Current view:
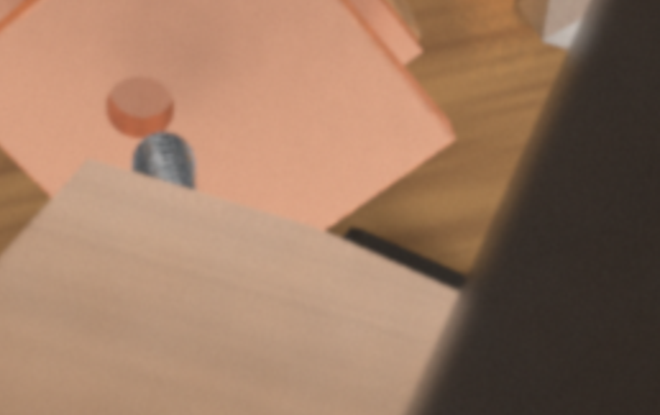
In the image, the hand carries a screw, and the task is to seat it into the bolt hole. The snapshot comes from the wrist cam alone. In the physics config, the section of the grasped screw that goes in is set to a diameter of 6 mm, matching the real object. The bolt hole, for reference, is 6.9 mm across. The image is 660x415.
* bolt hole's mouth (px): (140, 108)
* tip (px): (163, 159)
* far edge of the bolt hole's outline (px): (137, 138)
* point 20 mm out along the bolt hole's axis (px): (127, 207)
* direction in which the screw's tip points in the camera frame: [-0.03, -0.32, 0.95]

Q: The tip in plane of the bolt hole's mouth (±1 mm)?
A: no
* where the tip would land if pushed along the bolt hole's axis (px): (166, 118)

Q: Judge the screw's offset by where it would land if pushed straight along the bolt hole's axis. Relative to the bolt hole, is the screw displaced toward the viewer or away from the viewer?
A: Away from the viewer

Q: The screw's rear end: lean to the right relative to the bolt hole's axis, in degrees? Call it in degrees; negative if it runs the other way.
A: 1

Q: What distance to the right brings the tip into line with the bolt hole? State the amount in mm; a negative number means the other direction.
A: -2.8
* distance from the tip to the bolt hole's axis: 2.9 mm
